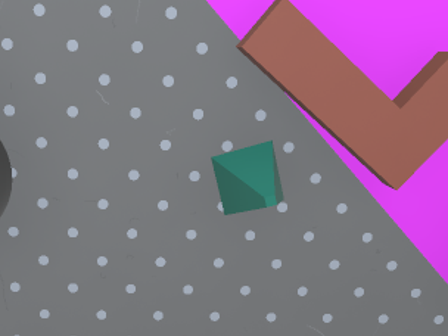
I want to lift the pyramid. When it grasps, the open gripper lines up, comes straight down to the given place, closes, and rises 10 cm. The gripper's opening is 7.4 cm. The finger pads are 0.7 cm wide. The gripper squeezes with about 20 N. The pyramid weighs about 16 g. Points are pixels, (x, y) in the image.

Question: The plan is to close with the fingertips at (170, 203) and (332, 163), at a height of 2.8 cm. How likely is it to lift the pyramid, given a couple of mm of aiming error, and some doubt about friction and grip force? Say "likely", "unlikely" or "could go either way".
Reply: likely
